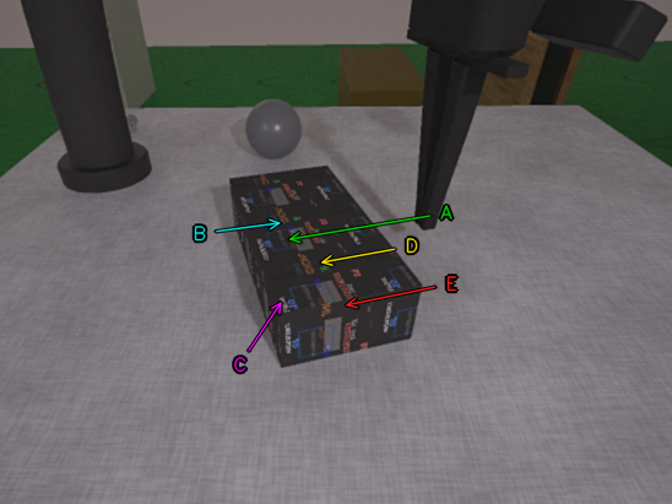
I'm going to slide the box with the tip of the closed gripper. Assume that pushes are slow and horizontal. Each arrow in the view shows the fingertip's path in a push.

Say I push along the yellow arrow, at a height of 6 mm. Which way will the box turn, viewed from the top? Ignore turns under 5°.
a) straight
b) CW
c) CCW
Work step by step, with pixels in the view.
The push goes from (394, 249) to (322, 262).
In the view, it goes mostly left.
The center of mass is at (308, 248). Projected to the push's height, it's at (308, 265).
The push's line passes through the center of mass.
Pushing left, through the center of mass, slides it with almost no turn.
Answer: a
